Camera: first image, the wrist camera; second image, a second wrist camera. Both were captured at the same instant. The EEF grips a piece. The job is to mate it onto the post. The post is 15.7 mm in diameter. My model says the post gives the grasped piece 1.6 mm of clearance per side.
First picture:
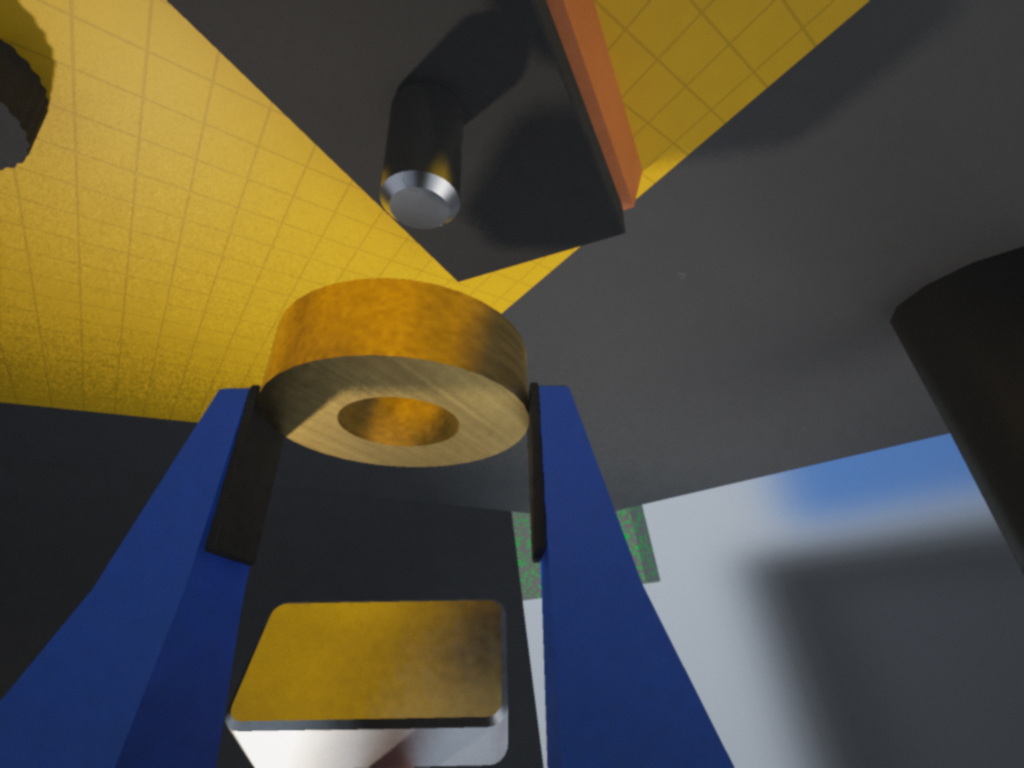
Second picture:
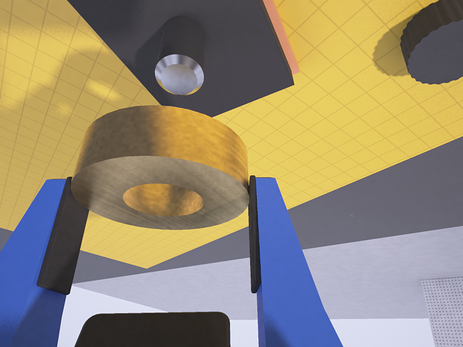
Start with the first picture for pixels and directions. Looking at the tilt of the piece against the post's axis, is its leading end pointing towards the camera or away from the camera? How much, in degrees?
Away, 7 degrees
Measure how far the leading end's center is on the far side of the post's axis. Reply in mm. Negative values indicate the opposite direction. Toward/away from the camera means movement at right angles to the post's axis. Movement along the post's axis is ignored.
0
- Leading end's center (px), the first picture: [406, 357]
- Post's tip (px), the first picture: [419, 209]
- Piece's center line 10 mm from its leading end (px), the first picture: [401, 410]
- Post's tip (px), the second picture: [179, 80]
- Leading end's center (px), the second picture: [168, 158]
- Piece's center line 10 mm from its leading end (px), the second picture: [165, 192]
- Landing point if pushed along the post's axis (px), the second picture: [179, 80]
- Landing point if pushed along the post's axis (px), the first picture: [419, 208]
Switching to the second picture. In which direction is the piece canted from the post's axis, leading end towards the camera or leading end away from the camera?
Towards
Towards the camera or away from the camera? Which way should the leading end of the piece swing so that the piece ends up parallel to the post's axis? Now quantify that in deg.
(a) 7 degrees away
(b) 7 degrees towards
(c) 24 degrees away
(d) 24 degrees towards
a
